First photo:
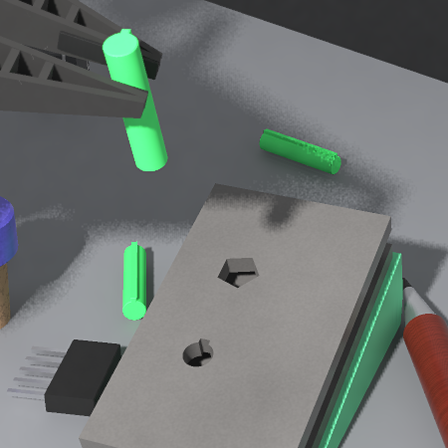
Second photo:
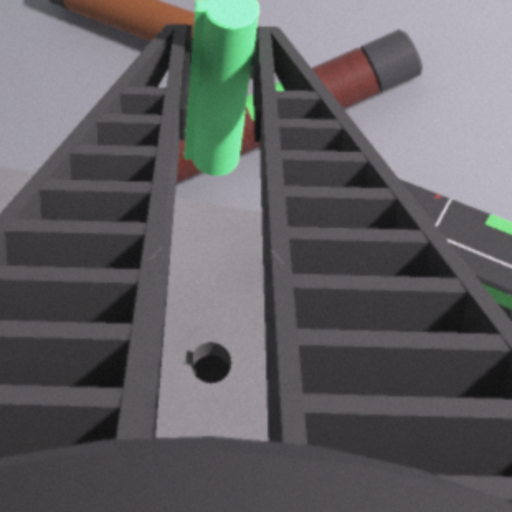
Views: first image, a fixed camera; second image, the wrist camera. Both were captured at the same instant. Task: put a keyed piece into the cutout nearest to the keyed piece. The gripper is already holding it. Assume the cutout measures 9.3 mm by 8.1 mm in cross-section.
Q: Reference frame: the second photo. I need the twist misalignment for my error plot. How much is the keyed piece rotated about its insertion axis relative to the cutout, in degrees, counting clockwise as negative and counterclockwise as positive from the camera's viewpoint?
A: 9°
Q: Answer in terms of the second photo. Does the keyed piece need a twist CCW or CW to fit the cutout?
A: It needs a 9° twist CW.
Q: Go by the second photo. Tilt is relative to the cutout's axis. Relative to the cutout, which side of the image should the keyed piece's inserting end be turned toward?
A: Right
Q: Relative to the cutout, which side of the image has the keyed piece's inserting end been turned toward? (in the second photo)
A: Left
